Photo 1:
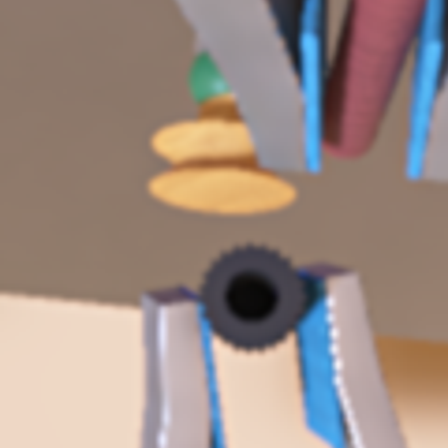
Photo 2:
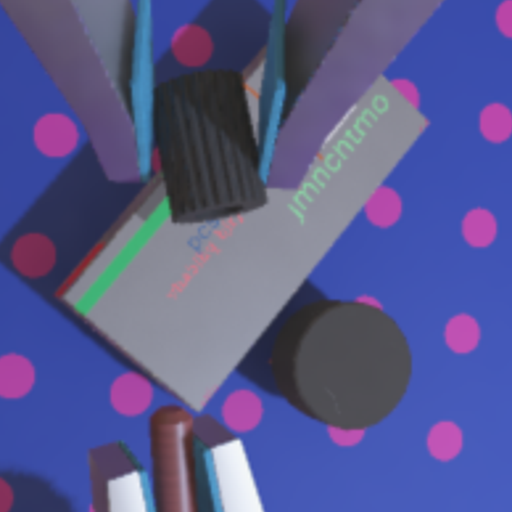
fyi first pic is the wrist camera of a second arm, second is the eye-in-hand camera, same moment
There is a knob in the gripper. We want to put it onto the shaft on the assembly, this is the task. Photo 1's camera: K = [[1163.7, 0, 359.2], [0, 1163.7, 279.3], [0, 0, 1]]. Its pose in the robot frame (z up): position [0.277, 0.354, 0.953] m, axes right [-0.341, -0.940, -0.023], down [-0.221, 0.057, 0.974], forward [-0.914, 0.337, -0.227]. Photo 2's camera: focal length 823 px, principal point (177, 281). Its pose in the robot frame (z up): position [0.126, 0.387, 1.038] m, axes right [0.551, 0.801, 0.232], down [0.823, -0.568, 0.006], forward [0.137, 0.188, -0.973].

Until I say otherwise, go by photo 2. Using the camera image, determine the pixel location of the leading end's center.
(220, 212)
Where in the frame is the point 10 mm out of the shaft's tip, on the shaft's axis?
(166, 348)
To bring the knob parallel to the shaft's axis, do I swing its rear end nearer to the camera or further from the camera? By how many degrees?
Nearer, 13°
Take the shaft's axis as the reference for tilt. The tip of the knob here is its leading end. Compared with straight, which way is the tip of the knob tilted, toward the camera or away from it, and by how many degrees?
Toward the camera, 13°
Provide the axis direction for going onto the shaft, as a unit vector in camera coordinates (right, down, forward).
[0.06, 0.99, 0.15]
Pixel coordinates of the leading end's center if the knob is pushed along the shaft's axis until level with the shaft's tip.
(230, 418)
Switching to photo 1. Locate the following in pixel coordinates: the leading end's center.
(252, 296)
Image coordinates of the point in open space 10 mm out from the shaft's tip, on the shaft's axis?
(330, 174)
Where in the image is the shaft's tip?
(343, 136)
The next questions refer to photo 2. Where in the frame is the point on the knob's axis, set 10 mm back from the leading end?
(207, 147)
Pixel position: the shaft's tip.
(169, 408)
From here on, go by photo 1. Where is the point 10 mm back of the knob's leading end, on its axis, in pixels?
(252, 301)
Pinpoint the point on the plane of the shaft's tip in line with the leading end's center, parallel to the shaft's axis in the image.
(274, 199)
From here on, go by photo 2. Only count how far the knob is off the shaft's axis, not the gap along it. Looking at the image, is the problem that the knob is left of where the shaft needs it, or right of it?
It's right of it.
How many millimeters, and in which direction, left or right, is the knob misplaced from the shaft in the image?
9.5 mm, right
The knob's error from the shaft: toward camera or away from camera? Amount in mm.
Toward camera, 6.3 mm.
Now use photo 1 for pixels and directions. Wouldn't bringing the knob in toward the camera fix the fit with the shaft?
No
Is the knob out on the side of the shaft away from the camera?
No
